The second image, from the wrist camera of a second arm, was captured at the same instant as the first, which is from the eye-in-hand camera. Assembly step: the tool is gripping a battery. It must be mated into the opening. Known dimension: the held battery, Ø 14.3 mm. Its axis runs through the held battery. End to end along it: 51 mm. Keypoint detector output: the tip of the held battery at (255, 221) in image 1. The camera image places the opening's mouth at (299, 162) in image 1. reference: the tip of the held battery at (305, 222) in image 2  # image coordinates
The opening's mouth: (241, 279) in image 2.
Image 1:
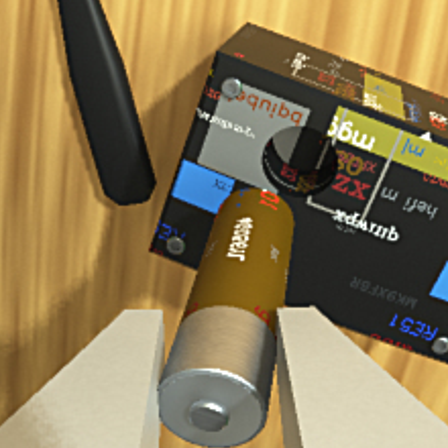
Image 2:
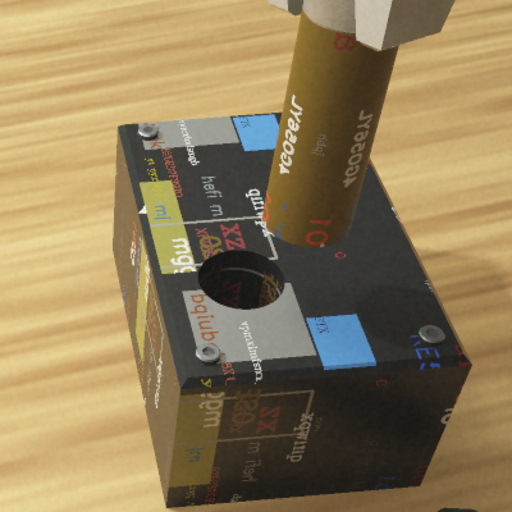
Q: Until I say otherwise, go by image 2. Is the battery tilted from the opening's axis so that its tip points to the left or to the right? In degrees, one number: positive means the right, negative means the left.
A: -0.6
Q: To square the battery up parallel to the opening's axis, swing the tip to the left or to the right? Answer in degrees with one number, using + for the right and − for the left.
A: 0.6
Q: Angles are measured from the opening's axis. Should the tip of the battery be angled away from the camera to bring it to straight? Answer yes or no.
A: yes
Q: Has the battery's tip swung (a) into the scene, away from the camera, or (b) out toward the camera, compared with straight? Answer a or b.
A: b
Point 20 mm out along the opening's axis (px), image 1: (287, 202)
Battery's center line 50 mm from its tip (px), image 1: (209, 412)
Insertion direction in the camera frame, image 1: [0.23, -0.22, 0.95]
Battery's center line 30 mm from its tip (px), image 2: (344, 54)
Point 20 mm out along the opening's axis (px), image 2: (256, 190)
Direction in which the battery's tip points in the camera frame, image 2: [0.00, 0.72, 0.69]
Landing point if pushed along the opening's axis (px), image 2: (290, 290)
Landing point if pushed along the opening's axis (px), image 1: (268, 189)
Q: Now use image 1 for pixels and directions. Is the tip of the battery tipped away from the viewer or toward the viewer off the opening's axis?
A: Toward
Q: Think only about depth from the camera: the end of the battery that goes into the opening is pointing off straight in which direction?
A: Toward the camera
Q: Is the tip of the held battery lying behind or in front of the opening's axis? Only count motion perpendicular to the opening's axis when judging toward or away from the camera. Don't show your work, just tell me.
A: Behind
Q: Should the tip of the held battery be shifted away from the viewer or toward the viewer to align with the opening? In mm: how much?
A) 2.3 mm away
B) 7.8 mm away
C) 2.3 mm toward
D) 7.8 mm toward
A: D
